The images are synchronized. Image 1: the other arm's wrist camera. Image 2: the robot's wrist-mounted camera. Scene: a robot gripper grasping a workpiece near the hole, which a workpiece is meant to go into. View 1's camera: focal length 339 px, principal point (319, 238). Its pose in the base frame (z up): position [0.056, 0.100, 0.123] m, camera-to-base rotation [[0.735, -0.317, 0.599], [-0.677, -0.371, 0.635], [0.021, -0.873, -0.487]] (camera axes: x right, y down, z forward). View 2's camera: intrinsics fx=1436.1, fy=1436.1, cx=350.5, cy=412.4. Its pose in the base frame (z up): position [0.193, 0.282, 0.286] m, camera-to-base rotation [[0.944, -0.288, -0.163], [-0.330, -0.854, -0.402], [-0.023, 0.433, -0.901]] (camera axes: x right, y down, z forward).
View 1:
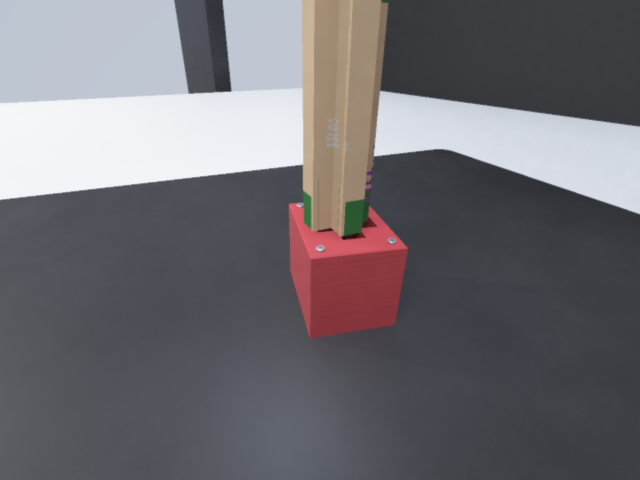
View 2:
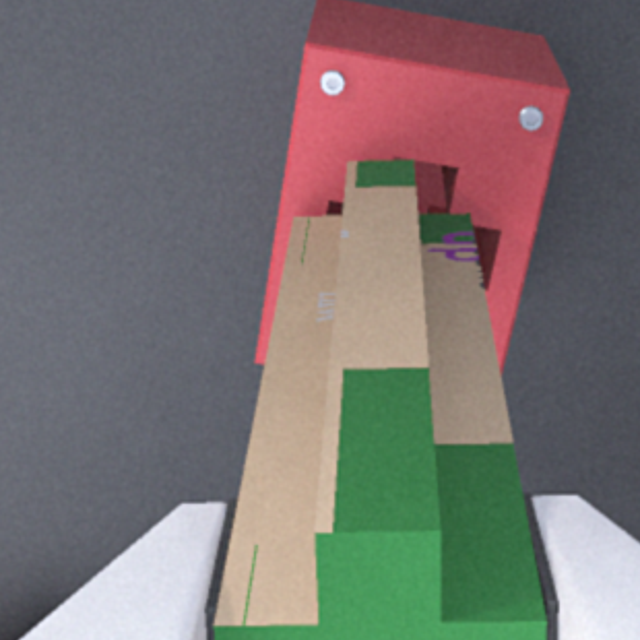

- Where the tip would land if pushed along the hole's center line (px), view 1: (335, 225)
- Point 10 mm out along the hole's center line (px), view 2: (410, 265)
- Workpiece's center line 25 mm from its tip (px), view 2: (382, 295)
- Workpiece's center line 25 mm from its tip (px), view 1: (338, 172)
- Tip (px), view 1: (335, 221)
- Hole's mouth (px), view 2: (409, 246)
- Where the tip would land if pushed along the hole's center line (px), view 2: (382, 241)
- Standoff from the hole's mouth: 2.2 mm
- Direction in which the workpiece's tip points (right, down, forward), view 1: [-0.02, 0.88, 0.47]
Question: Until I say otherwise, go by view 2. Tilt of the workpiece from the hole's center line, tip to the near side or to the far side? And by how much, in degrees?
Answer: 1° to the far side
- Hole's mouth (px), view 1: (344, 224)
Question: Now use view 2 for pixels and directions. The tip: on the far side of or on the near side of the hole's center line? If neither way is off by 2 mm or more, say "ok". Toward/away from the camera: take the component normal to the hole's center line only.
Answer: ok
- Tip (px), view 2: (382, 246)
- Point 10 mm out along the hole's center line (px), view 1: (346, 206)
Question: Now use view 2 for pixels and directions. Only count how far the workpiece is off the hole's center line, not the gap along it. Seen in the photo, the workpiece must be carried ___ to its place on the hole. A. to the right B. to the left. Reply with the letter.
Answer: A
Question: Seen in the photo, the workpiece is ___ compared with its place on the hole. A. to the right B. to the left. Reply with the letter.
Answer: B
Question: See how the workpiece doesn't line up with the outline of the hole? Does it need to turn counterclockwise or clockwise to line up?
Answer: clockwise
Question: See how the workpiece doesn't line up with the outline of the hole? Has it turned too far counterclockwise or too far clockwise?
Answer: counterclockwise
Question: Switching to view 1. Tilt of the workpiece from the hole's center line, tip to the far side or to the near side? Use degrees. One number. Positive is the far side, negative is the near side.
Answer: -1
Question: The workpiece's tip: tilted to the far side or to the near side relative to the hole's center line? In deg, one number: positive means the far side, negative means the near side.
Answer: -1
